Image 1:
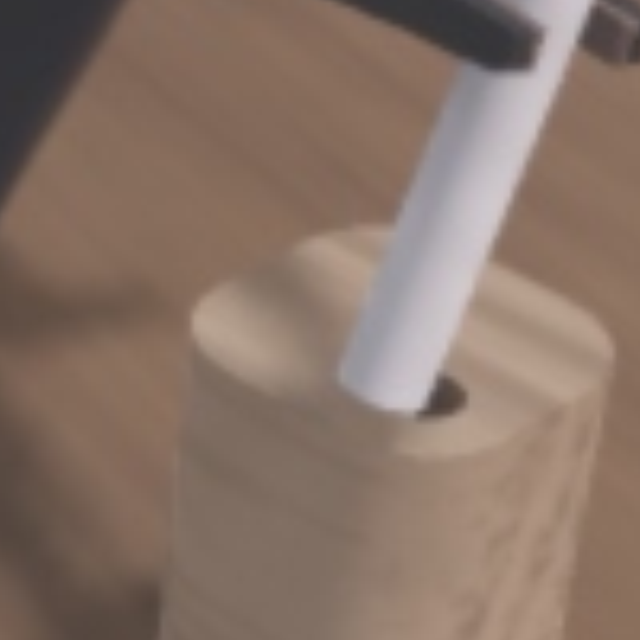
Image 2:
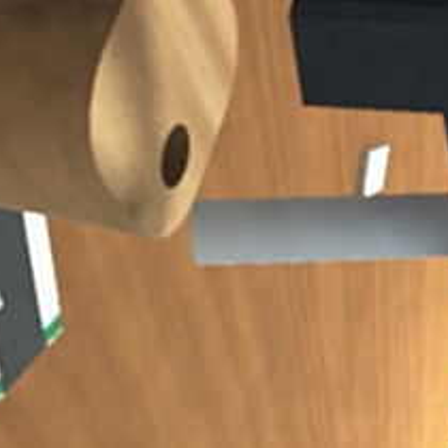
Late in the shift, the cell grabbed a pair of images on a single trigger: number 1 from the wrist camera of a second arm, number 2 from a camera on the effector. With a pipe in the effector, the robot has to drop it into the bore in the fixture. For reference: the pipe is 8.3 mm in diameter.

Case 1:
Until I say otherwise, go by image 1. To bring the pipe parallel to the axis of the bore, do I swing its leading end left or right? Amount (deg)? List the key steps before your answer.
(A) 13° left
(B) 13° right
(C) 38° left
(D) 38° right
Leading end at [380, 388]
30 mm back along its center line: [500, 95]
If it were straight, that would be at [421, 102]
The difference has a component of 76.7 px right
At about 11.81 px/mm, that's 76.7 / 11.81 = 6.5 mm
Its back end leans asin(6.5 / 30) = 13° that way, so its leading end points left
=> B
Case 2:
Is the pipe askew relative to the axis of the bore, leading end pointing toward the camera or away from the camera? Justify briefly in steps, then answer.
If it were straight, the pipe would be seen about 56° from end-on
It's seen about 68° from end-on
Its back end leans 68 - 56 = 12° away from the camera, so its leading end points toward the camera
=> toward
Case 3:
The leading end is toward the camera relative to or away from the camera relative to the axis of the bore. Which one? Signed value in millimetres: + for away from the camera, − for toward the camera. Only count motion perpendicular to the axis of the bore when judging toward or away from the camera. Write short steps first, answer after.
Image 1: leading end at [380, 388], bore at [421, 393]
Image 2: leading end at [197, 232], bore at [175, 156]
Let g be the gap along the axis, d the offset away from image 1's camera, and s the offset to the right in image 1
s ≈ -3.7 mm
In image 1 it looks -0.2 mm out along the axis: 0.83 g + 0.55 d = -0.2
In image 2 it looks 8.9 mm across the axis (down is positive): -0.98 d - 0.18 s = 8.9
Solving: g = 5.3 mm, d = -8.4 mm
=> -8.4
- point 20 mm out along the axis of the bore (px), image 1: [449, 212]
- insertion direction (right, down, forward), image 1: [0.00, 0.85, 0.52]
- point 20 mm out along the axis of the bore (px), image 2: [325, 186]
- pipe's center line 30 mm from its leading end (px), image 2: [433, 225]
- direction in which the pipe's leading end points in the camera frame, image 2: [-1.00, 0.04, -0.07]
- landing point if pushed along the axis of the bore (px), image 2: [156, 224]
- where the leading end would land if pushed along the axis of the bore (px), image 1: [373, 436]
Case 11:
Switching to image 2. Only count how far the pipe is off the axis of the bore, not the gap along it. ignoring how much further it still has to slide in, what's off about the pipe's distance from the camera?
it's too close
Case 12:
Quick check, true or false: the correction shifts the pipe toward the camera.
False
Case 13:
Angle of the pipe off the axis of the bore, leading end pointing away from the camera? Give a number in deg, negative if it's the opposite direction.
-10
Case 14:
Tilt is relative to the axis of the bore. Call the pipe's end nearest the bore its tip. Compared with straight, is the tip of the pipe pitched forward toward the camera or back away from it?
The tip is pitched forward toward the camera.
